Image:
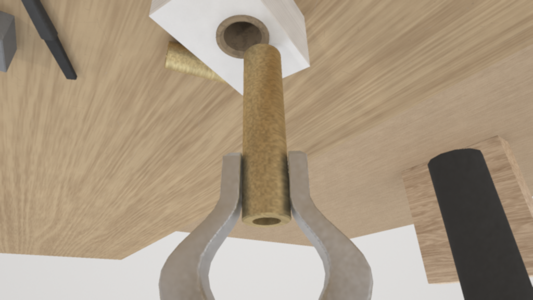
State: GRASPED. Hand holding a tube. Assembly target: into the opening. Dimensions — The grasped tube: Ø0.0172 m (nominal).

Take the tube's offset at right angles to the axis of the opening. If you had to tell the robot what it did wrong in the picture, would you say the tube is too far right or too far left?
I'd say it's too far right.

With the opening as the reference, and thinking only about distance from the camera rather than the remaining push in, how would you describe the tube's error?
Further from the camera than the target

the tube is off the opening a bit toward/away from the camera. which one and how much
away, 2.4 mm

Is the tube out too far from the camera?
Yes
